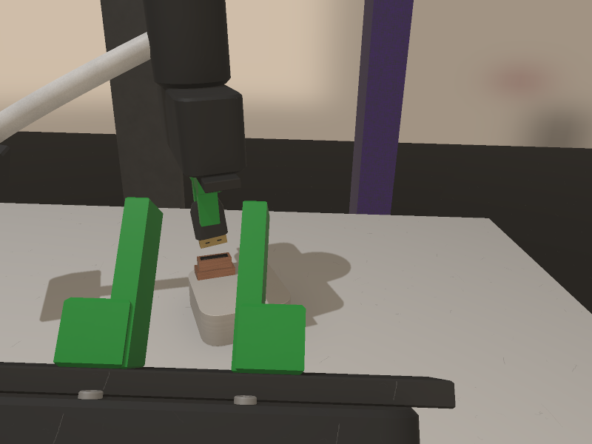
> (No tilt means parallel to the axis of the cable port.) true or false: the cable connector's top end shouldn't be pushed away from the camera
true
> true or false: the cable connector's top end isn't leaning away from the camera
false
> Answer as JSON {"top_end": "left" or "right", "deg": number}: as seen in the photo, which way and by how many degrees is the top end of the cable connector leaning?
{"top_end": "left", "deg": 8}
